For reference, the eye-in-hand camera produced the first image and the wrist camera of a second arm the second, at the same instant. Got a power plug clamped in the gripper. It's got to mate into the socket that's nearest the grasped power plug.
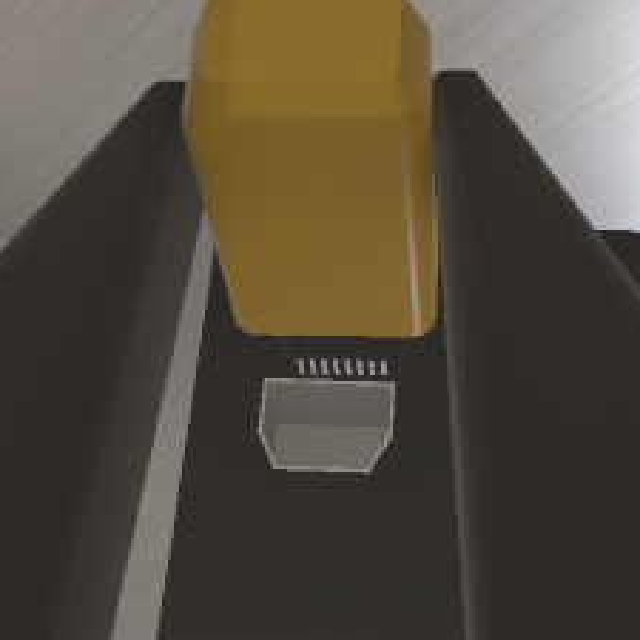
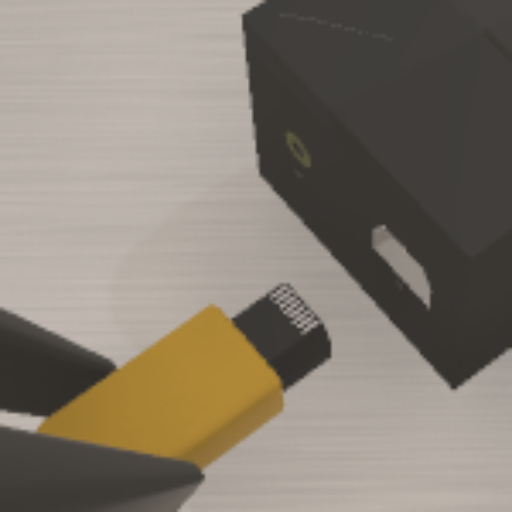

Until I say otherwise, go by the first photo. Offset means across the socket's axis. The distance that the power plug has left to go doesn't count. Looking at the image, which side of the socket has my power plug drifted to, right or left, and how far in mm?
Right, 3.9 mm
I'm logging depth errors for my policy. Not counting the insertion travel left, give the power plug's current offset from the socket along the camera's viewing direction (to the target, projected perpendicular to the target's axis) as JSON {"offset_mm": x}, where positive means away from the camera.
{"offset_mm": 1.7}
